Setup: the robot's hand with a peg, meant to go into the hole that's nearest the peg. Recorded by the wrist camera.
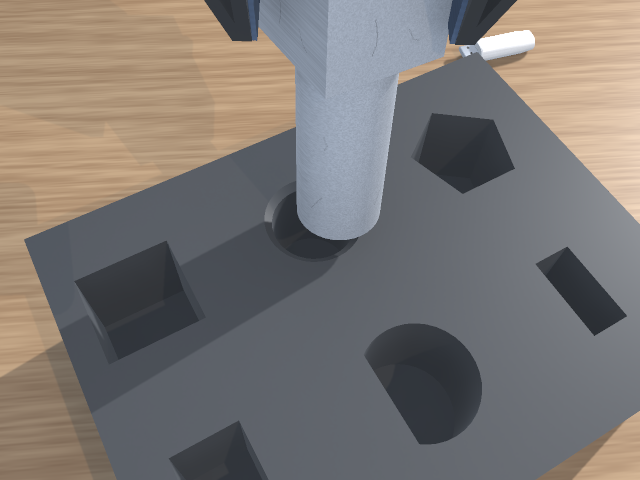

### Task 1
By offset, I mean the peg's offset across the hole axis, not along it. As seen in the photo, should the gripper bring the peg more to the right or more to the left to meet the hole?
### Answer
It should bring it more to the left.
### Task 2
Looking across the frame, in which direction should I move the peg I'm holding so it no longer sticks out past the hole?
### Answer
To the left.
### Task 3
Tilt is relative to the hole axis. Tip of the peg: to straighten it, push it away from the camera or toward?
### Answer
Away
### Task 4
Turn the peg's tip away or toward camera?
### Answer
away
